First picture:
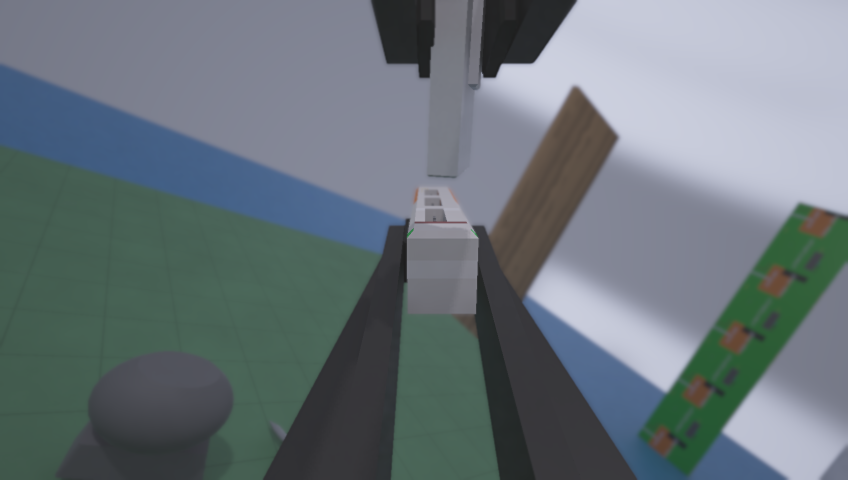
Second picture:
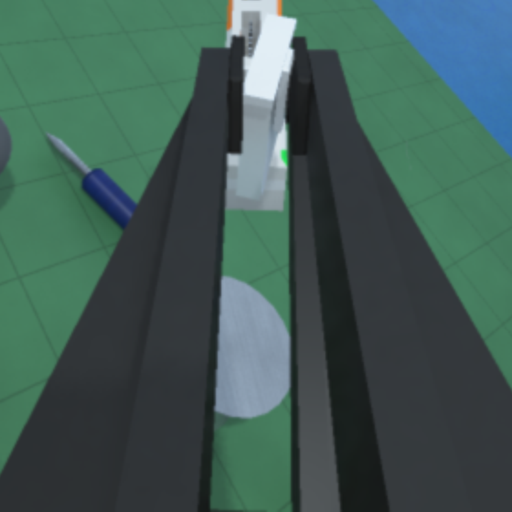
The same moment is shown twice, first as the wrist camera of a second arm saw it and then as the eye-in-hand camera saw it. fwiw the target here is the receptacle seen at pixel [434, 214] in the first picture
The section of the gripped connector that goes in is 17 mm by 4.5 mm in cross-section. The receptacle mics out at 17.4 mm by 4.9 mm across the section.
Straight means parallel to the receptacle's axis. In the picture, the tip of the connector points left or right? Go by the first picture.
left
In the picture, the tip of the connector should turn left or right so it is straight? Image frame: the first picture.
right
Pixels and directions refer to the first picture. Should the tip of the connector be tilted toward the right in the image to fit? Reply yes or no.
yes
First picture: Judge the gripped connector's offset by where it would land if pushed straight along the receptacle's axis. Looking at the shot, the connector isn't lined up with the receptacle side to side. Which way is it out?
Right
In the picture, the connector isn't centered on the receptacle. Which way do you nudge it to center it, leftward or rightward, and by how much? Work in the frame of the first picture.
Leftward, 3.0 mm
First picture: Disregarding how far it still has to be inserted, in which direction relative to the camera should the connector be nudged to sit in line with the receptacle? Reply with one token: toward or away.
away
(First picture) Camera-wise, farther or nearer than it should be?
Nearer
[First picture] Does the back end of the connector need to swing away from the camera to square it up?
Yes
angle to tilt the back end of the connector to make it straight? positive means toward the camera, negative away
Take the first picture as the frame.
-1.8°
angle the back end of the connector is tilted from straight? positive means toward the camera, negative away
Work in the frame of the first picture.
+1.8°
